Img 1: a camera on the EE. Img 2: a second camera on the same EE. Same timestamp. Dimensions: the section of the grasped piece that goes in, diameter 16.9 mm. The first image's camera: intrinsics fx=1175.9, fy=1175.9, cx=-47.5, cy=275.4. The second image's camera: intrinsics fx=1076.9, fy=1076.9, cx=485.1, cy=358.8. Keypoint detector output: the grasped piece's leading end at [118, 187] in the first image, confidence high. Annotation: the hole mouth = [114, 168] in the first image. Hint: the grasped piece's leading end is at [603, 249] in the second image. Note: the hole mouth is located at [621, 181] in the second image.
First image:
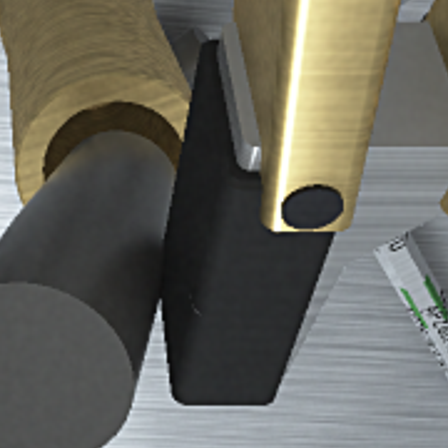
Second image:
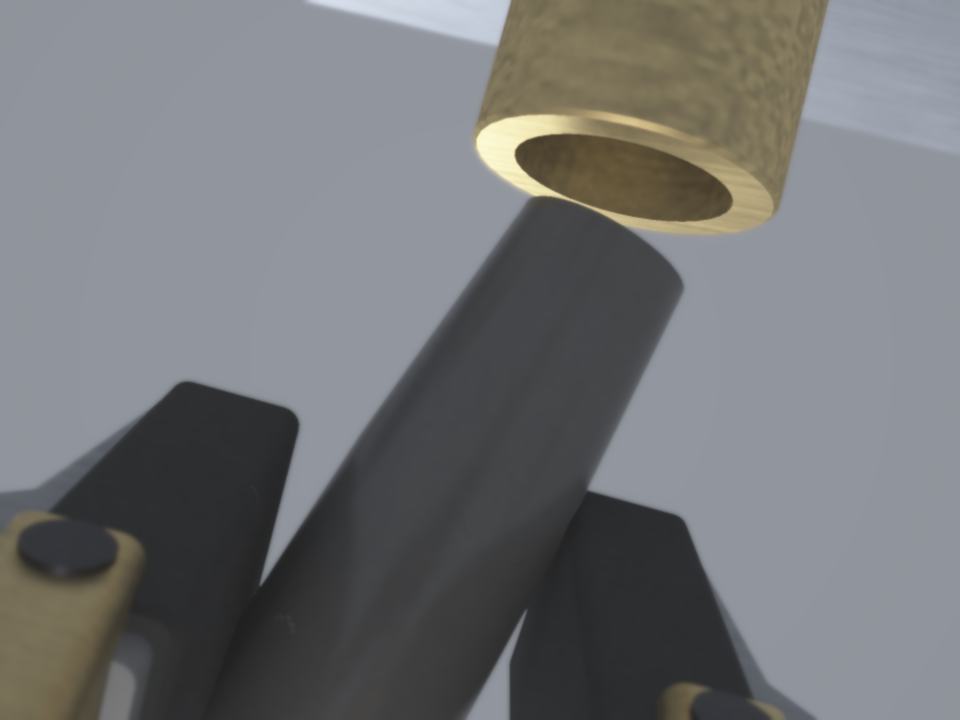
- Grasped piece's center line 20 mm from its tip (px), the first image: [84, 259]
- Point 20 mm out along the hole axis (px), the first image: [133, 243]
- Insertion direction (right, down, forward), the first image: [0.02, -0.48, 0.88]
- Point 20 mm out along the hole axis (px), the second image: [557, 429]
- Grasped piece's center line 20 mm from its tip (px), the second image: [469, 473]
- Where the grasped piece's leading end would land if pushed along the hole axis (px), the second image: [621, 180]
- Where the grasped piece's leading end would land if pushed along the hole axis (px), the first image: [113, 168]

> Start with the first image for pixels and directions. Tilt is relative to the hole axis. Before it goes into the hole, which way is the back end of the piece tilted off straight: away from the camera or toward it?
The back end is tilted 6° toward the camera.

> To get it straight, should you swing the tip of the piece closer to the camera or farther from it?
closer

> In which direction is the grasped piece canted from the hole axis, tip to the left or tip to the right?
Right
